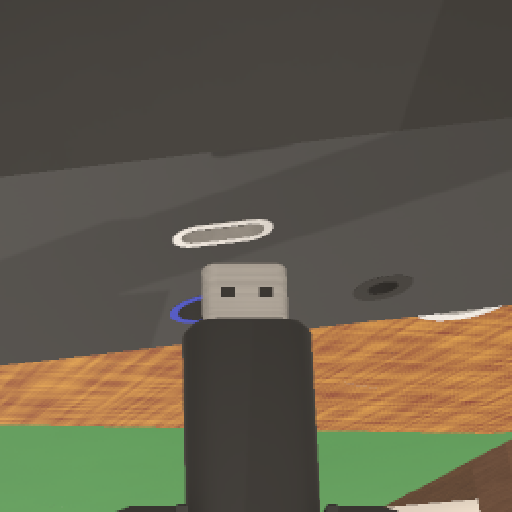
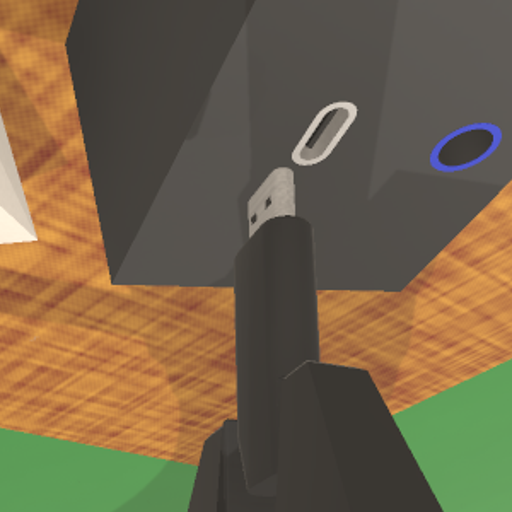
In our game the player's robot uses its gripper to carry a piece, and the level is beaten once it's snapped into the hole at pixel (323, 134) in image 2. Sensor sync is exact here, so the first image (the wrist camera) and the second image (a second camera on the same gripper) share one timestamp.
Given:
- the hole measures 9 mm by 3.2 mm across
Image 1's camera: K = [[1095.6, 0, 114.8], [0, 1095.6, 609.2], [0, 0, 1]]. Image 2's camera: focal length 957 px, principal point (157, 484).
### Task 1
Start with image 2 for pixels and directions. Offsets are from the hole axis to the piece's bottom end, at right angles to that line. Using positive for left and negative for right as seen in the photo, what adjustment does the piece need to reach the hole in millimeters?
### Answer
-7.4 mm
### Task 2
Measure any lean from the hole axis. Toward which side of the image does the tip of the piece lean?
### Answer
Right
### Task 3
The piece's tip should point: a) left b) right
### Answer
a
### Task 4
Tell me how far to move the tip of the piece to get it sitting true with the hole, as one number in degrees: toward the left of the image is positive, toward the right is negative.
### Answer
11°
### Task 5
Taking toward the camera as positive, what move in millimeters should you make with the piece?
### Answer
-5.5 mm
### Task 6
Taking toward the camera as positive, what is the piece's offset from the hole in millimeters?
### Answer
5.5 mm
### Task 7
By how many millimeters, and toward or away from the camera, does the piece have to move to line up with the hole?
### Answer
5.5 mm away from the camera.
